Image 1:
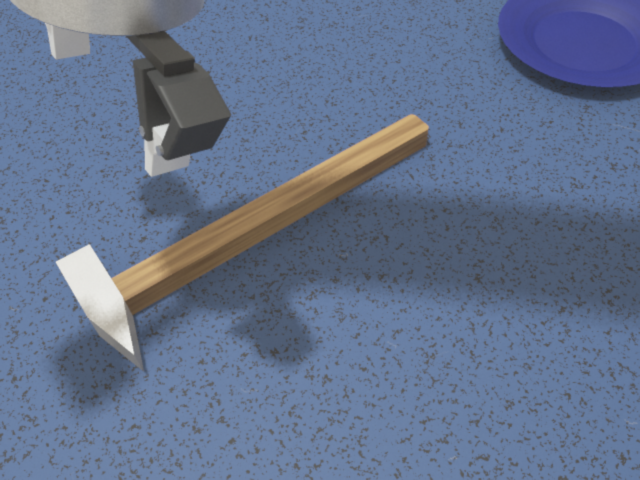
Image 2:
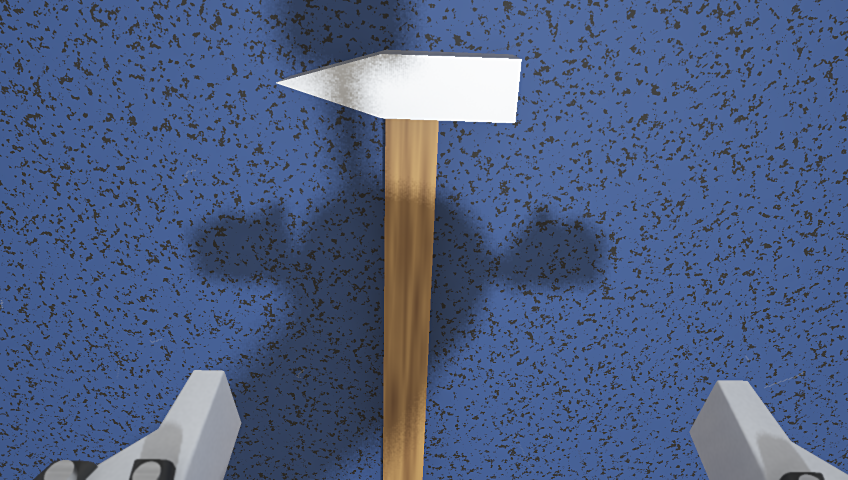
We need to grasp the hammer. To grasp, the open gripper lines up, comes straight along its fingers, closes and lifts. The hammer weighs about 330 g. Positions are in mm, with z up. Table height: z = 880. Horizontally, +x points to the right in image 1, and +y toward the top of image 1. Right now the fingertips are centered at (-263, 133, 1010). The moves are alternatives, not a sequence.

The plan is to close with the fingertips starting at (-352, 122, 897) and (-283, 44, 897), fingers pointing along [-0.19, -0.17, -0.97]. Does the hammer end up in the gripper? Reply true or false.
false

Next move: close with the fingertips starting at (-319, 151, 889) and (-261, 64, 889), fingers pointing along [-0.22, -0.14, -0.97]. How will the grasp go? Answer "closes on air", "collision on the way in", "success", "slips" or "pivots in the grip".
success

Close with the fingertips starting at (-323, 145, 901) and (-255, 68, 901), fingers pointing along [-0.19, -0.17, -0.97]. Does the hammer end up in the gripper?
No.

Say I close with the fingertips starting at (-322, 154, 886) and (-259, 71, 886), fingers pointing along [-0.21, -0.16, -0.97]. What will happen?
It's held firmly, and lifts cleanly.

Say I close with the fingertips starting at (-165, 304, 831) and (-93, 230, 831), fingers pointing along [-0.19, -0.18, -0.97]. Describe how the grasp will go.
A finger hits the hammer on the way in.

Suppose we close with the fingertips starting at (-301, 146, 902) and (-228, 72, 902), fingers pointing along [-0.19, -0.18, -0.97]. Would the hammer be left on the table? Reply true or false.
true

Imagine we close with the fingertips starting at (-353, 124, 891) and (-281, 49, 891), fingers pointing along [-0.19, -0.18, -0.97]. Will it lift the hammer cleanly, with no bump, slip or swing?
No.

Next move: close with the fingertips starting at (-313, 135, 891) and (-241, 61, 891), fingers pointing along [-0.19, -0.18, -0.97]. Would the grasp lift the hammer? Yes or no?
Yes

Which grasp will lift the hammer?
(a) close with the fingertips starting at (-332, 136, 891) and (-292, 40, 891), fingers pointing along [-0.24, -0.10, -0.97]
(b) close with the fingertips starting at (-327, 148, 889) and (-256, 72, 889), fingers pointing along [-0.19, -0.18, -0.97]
(b)
